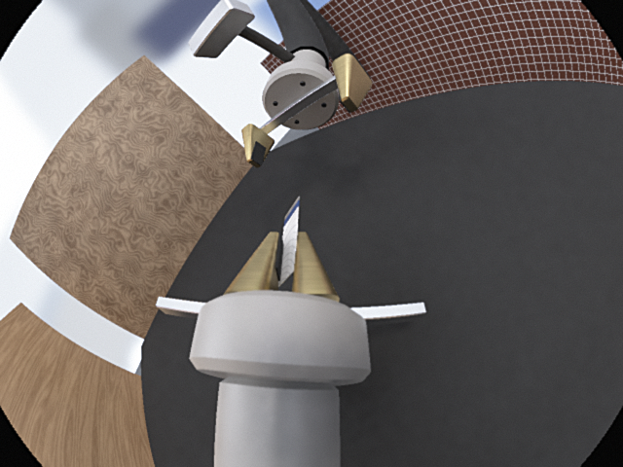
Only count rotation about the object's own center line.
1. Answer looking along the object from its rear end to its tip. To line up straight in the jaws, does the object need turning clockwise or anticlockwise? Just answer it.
Anticlockwise

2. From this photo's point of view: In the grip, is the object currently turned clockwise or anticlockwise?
Clockwise
